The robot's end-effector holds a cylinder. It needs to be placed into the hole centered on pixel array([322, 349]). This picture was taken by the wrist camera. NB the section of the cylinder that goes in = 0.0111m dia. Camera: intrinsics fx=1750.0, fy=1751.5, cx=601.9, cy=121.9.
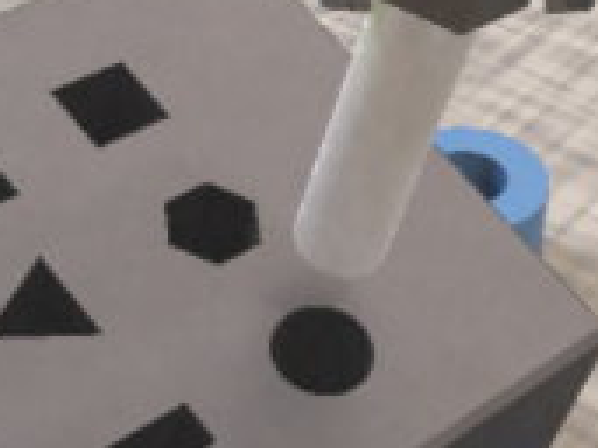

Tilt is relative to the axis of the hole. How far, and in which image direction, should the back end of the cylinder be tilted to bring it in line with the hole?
1.6° to the left

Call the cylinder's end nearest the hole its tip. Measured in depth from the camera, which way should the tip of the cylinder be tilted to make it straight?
Away from the camera

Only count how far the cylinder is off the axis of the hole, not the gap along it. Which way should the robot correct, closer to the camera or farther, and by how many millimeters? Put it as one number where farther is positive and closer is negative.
-9.2 mm

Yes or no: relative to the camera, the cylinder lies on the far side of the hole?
Yes
